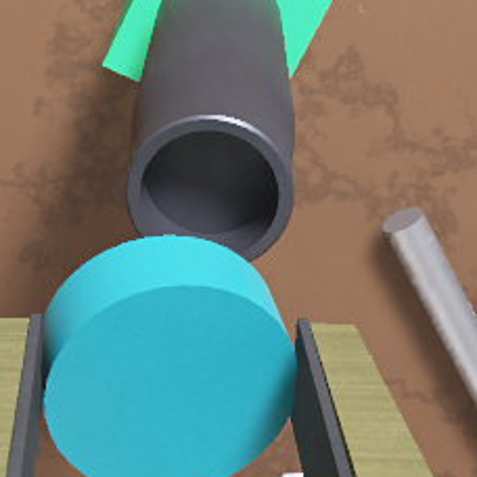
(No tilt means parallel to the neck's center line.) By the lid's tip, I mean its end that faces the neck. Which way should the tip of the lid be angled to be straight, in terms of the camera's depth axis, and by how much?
Away from the camera, 6°
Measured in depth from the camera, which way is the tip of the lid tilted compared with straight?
Toward the camera
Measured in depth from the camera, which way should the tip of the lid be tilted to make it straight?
Away from the camera
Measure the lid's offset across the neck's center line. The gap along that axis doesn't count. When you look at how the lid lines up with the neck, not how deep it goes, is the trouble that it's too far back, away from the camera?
Yes
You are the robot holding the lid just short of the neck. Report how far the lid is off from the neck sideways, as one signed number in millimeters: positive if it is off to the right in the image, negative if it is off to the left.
-5.2 mm
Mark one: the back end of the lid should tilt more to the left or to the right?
left
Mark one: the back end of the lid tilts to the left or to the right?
right
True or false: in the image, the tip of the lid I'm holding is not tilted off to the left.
False
